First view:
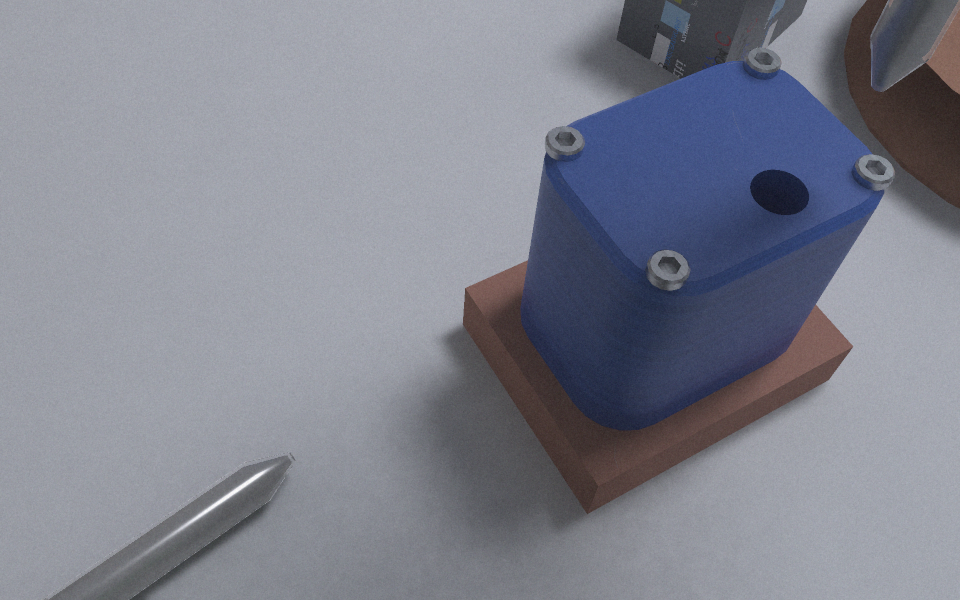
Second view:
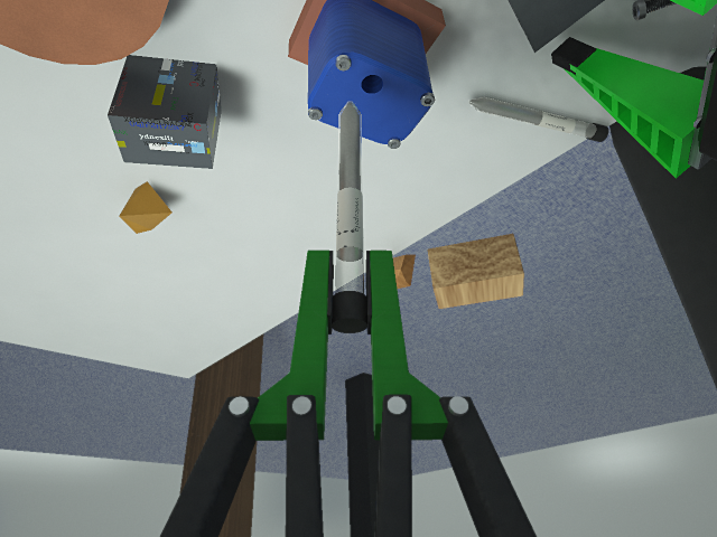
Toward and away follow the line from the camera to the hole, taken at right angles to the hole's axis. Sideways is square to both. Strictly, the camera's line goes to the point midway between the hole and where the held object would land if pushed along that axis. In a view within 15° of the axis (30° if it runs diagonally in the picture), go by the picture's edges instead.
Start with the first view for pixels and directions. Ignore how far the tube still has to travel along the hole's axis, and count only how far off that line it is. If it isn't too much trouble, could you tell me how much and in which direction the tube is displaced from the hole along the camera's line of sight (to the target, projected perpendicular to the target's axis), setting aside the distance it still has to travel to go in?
10.2 mm away from the camera
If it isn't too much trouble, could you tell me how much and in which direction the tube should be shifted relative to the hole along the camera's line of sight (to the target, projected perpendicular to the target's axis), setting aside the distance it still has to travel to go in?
10.2 mm toward the camera
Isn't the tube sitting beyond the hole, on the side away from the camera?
Yes
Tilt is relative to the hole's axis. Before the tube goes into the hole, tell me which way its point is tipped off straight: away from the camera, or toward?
Toward
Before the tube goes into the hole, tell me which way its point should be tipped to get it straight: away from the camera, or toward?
Away
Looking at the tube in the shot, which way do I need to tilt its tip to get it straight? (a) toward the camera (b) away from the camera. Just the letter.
b
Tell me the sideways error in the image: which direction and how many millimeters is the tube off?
Right, 6.2 mm
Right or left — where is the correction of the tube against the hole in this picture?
Left
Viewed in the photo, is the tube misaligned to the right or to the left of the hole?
Right
